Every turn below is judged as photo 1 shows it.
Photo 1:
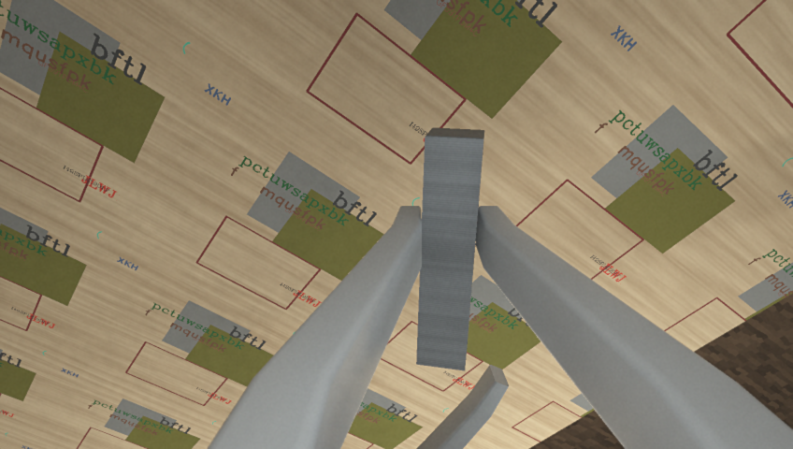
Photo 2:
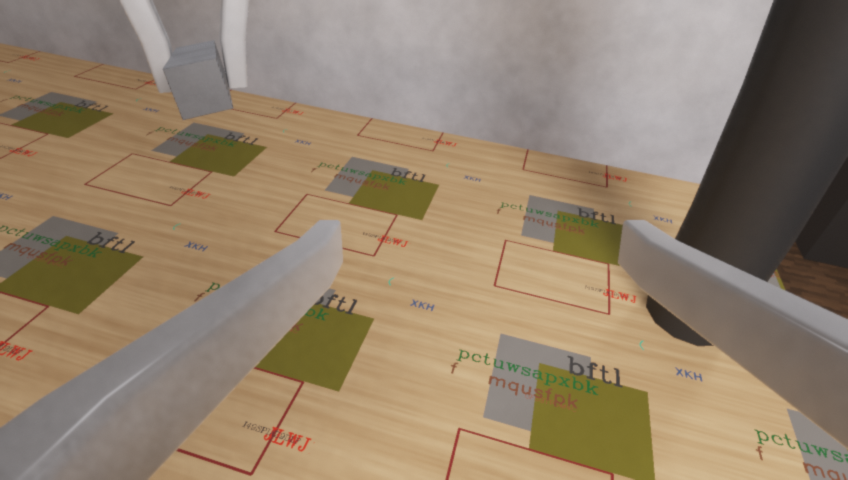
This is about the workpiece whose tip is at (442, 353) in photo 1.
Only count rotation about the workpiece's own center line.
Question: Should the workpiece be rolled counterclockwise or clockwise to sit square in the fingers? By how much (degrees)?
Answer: 9° counterclockwise
